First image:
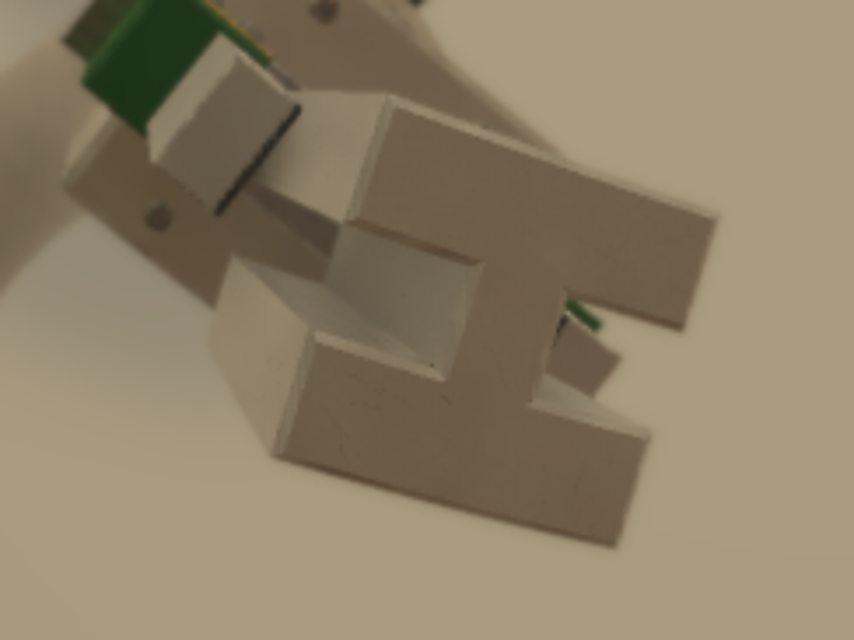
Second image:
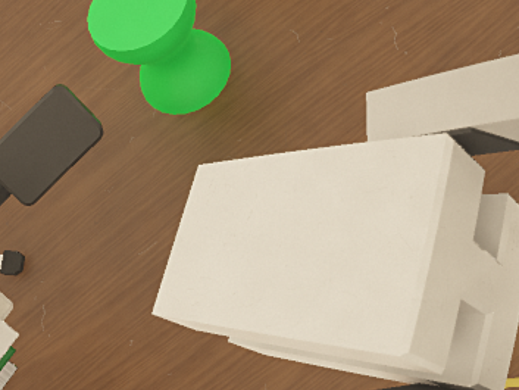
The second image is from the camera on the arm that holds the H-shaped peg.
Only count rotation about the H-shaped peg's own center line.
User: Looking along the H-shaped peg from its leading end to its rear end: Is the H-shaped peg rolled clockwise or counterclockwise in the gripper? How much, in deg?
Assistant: Counterclockwise, 19°

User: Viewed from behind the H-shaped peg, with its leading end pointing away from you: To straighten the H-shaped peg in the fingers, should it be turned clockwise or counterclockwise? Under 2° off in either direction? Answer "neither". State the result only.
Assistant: Counterclockwise

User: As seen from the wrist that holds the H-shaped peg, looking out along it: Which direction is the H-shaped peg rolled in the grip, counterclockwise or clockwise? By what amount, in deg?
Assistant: Clockwise, 19°
